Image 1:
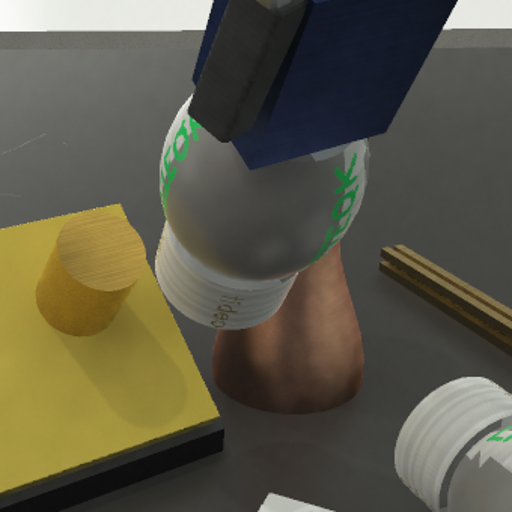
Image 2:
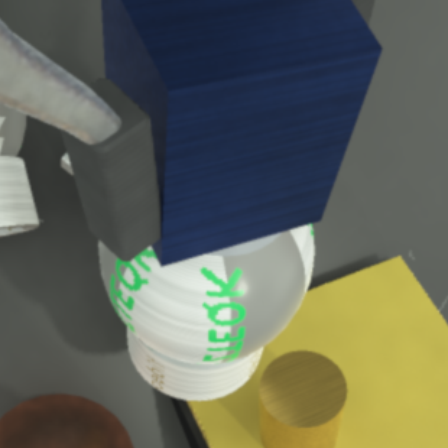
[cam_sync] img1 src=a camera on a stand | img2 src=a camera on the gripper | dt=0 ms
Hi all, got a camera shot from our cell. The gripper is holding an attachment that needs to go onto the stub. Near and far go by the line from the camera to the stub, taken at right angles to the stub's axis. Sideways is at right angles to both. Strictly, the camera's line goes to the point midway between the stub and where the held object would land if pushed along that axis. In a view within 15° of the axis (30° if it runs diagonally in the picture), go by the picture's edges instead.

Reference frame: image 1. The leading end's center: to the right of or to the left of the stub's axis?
Right

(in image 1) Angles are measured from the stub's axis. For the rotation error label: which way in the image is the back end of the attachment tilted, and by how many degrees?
Left, 9°

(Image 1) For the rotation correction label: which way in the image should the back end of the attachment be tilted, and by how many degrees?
Right, 9°

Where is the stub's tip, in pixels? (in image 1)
[102, 250]

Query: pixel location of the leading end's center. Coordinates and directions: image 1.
[221, 271]

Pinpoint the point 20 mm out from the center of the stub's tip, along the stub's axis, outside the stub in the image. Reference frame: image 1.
[123, 210]

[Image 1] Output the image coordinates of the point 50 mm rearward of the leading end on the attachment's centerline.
[274, 142]

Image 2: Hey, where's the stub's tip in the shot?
[303, 388]

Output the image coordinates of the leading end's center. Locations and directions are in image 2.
[195, 340]

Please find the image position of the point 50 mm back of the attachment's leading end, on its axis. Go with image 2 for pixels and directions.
[212, 225]

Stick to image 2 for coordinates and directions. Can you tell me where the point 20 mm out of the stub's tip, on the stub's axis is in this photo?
[307, 350]

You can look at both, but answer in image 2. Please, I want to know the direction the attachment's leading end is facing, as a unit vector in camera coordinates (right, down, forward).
[-0.20, 0.40, 0.89]

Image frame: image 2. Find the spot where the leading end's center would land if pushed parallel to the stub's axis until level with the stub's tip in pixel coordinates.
[199, 363]

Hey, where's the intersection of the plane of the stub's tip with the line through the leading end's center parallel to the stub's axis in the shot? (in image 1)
[205, 293]
